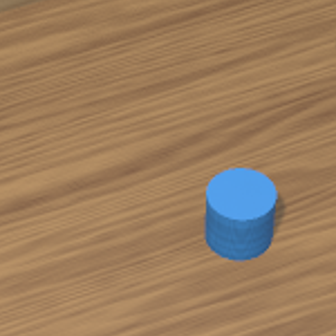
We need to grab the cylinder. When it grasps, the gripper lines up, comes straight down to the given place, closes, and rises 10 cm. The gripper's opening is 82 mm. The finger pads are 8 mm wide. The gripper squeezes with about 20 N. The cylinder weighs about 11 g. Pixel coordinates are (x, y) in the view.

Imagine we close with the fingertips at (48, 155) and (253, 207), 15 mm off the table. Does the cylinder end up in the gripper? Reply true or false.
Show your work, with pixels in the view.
Way in: a finger hits the cylinder at (261, 187).
Answer: false
